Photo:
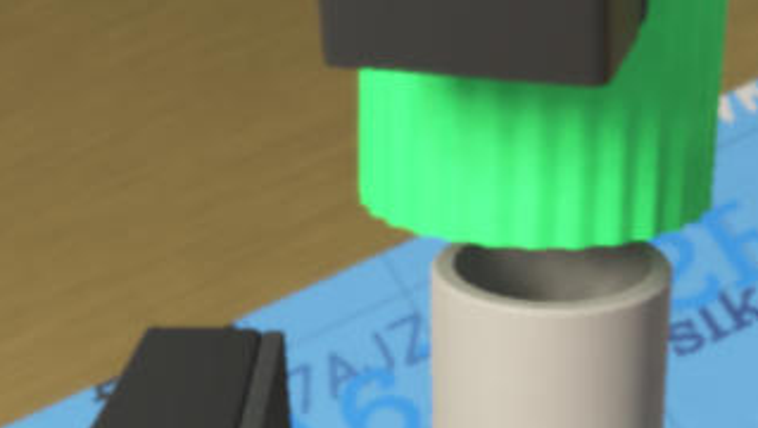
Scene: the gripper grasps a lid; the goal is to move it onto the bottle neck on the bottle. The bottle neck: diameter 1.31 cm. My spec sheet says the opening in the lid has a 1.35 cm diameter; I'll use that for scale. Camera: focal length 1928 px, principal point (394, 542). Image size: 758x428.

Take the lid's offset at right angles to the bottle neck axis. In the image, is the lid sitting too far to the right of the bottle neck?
No

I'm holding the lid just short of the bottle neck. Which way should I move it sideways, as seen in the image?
Right.

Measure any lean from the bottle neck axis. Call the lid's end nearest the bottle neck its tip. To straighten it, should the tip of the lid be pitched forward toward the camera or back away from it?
The tip should be pitched back away from the camera.

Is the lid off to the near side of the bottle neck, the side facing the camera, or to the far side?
far

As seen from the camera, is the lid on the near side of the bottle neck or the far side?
far

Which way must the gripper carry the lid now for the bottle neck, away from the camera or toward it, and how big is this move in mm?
Toward the camera, 1 mm.
